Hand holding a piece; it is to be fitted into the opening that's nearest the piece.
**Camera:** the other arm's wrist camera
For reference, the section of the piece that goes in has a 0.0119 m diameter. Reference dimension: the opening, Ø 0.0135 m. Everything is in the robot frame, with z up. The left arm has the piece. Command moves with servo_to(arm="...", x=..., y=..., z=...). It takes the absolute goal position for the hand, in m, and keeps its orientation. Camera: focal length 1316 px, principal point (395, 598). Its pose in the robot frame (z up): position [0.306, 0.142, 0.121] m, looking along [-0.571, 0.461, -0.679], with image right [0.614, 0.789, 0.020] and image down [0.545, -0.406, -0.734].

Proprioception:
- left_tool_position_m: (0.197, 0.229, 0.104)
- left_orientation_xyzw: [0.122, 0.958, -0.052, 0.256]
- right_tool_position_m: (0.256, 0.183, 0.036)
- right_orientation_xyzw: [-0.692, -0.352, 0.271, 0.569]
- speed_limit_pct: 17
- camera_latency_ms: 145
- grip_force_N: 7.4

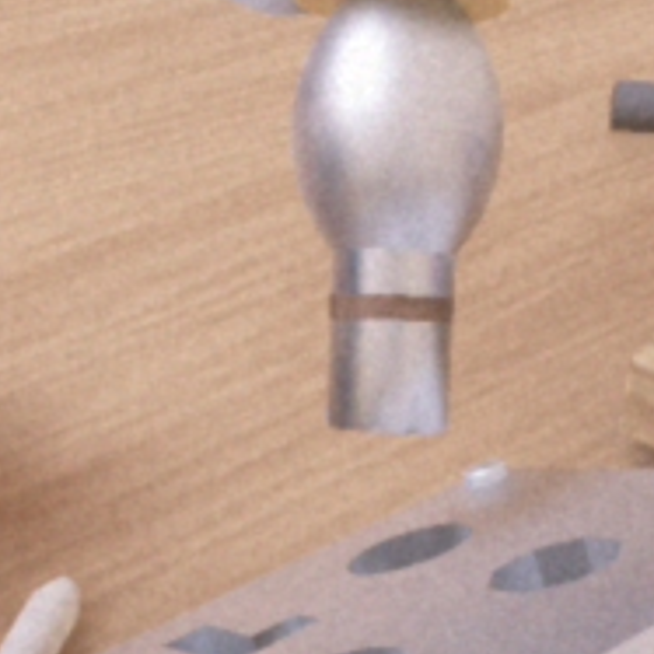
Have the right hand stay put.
servo_to(arm="right", x=0.256, y=0.183, z=0.036)
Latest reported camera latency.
145 ms
